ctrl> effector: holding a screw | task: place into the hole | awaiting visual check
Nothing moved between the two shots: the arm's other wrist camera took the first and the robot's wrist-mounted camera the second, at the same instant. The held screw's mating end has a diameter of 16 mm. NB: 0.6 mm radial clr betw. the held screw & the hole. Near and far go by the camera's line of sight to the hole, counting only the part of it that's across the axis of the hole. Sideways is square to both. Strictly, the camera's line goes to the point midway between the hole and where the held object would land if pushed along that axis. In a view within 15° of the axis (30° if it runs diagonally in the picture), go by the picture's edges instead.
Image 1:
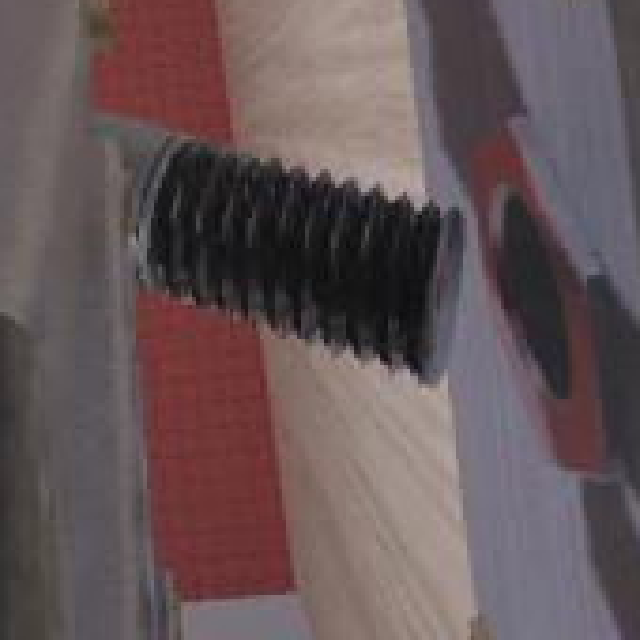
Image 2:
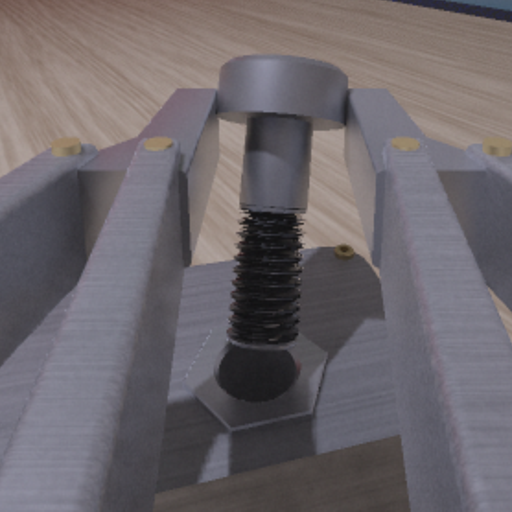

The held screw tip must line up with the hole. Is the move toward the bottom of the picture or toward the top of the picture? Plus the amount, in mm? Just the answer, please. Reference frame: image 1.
0.3 mm down
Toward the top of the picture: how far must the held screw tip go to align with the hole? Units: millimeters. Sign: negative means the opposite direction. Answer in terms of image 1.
-0.3
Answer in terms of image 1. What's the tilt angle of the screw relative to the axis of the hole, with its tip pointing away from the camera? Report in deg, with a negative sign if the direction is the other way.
-19
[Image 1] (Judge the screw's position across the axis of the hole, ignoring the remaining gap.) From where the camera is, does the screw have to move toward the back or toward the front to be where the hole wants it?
back
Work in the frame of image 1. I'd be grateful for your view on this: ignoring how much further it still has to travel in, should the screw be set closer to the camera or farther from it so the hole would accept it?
farther
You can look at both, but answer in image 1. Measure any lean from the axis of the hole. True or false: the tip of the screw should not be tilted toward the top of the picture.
False
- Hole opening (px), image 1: (527, 293)
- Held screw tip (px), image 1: (450, 297)
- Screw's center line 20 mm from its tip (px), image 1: (242, 233)
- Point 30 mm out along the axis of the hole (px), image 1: (202, 325)
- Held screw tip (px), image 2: (261, 340)
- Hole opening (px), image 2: (257, 365)
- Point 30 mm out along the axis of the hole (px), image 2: (255, 245)
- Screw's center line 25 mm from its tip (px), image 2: (271, 220)
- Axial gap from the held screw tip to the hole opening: 7.2 mm
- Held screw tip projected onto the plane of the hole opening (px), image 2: (262, 368)
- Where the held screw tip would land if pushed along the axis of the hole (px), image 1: (530, 289)
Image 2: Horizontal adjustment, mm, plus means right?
-1.0 mm
